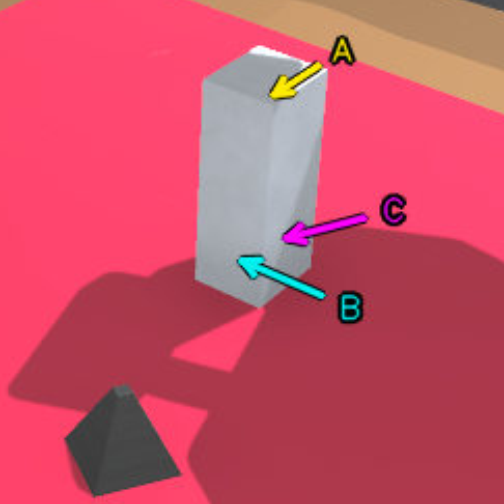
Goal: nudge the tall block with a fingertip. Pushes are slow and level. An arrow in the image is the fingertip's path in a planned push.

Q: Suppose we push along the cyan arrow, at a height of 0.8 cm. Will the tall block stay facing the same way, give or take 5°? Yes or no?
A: No
